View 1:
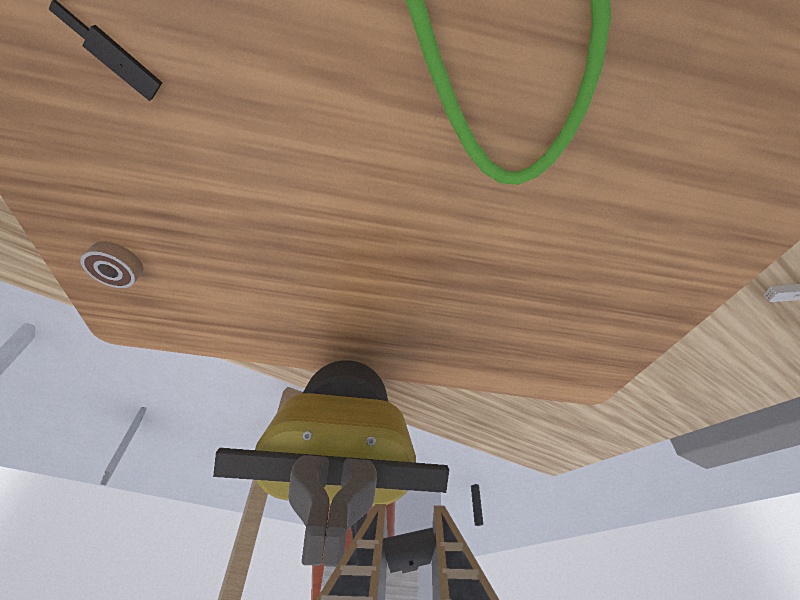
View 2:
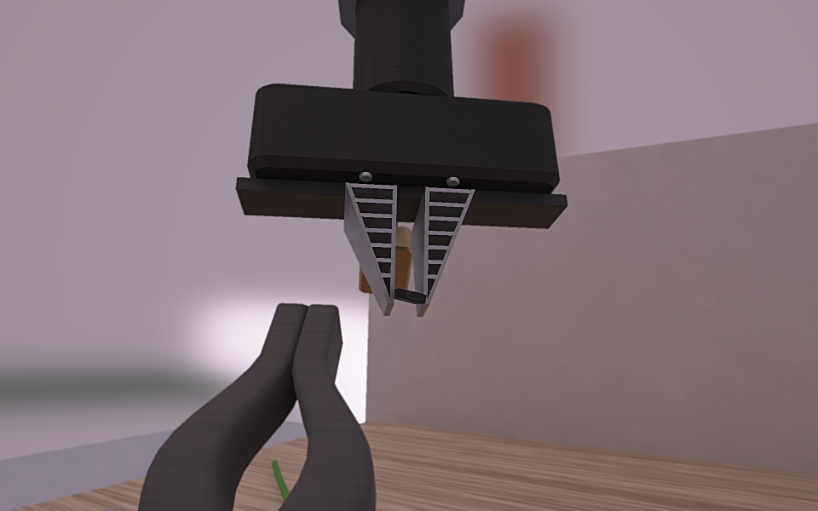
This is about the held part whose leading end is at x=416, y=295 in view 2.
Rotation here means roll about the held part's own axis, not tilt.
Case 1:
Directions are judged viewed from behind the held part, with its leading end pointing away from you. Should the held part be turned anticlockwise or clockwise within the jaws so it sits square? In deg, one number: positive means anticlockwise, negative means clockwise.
-12
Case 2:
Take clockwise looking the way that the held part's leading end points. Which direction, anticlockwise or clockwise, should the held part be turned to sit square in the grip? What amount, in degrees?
12° clockwise
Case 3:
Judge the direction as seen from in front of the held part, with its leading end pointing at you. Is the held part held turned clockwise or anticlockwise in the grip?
Clockwise
